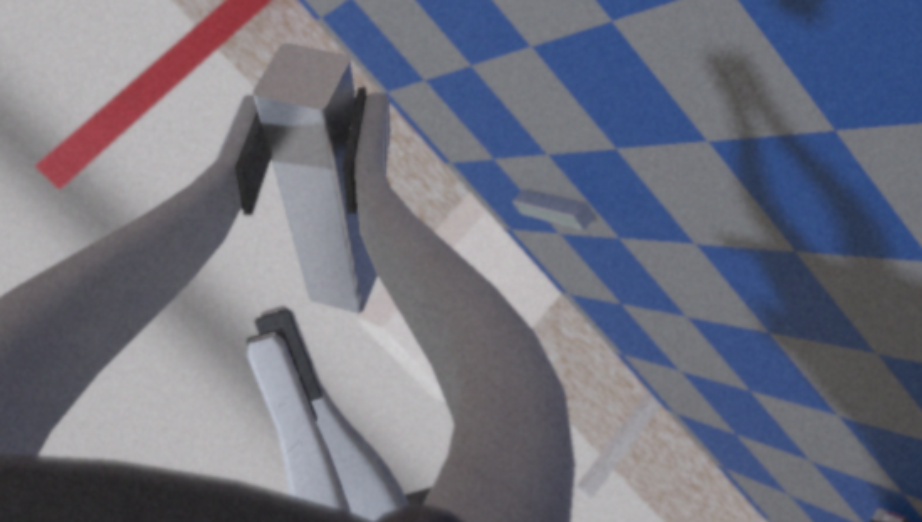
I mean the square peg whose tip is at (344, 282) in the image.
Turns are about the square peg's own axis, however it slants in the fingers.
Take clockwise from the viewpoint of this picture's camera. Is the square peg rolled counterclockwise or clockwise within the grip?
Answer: clockwise
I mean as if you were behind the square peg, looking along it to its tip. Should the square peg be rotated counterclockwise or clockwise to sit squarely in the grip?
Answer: counterclockwise
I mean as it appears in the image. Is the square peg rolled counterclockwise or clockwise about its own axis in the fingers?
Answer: clockwise
